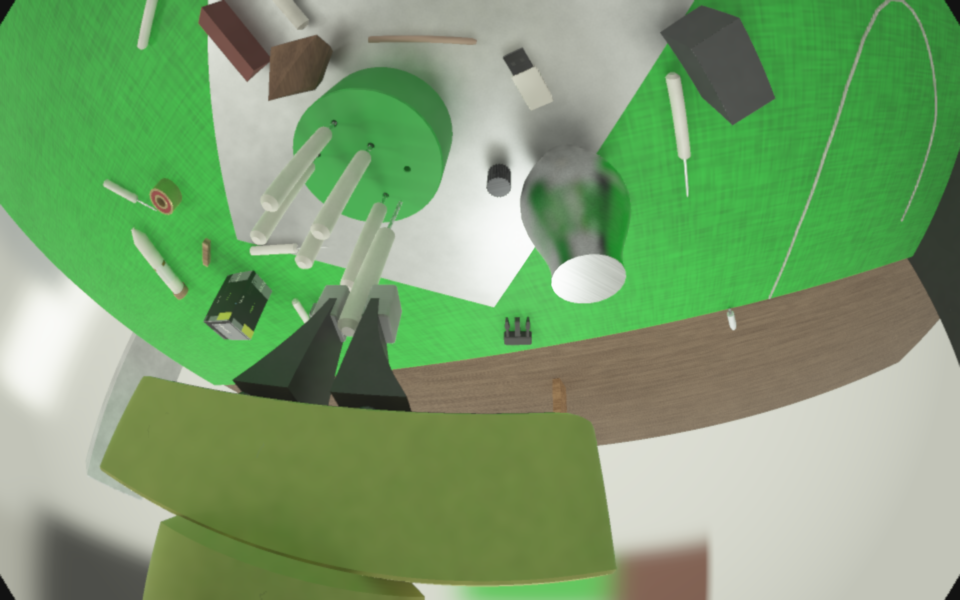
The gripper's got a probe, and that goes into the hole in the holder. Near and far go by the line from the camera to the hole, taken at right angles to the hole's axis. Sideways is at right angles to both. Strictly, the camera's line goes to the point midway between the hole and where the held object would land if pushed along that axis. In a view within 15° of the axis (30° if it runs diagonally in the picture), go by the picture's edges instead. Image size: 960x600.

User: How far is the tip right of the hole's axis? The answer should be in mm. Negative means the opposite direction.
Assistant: 3.6
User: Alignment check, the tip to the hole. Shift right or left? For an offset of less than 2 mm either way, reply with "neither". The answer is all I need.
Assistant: Left
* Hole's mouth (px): (406, 169)
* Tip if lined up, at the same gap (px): (400, 185)
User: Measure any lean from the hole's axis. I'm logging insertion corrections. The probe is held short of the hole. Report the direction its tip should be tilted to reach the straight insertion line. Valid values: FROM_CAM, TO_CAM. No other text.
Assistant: TO_CAM
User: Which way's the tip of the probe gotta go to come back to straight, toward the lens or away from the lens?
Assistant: Toward
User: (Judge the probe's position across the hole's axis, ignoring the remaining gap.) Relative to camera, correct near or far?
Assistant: Near
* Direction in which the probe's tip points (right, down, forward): [0.00, -0.67, 0.74]
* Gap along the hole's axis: 15.3 mm
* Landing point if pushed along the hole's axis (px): (408, 183)
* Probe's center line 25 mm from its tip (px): (391, 223)
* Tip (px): (401, 199)
